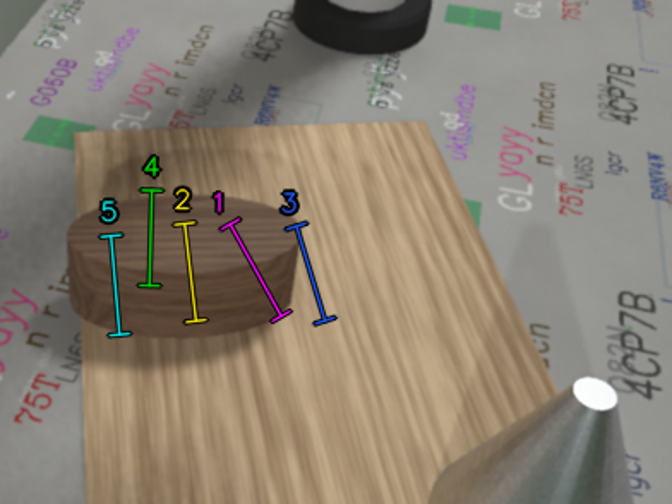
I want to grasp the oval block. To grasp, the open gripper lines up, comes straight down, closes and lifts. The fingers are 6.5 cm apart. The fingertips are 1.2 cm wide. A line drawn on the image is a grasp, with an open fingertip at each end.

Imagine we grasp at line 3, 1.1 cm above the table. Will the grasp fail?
Yes.
